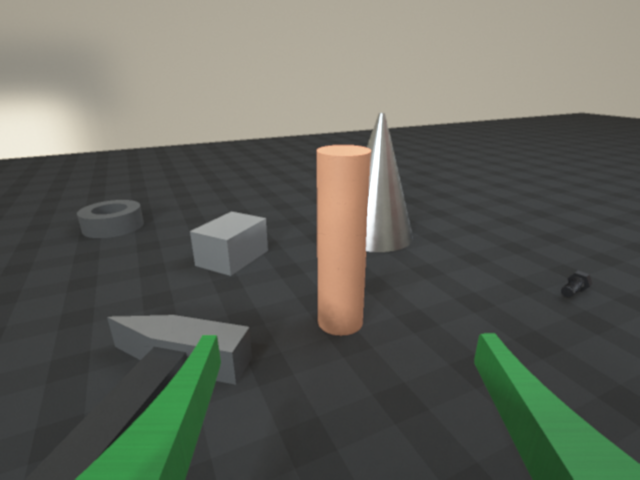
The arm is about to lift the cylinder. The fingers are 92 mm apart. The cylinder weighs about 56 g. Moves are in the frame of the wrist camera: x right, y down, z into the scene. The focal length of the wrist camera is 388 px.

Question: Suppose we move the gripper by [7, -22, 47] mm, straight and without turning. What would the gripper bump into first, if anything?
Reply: Nothing

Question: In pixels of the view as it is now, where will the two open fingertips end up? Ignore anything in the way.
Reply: [259, 275] and [451, 274]

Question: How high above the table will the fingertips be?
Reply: 54 mm

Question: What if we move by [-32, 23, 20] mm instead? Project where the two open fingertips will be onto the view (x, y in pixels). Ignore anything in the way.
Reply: [153, 390] and [378, 389]

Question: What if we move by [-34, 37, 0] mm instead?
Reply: [124, 451] and [382, 449]

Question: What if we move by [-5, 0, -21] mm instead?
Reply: [184, 367] and [487, 366]

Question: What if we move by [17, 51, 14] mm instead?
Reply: [270, 468] and [505, 467]

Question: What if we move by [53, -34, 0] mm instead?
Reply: [368, 254] and [625, 253]

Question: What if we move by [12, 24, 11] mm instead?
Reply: [258, 403] and [498, 402]
